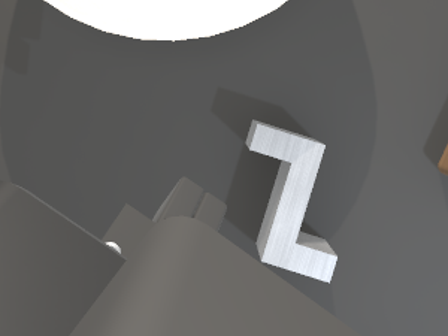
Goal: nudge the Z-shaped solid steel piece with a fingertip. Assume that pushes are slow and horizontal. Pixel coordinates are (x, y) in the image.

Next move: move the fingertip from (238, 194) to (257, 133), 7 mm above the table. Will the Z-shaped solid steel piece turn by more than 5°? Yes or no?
Yes
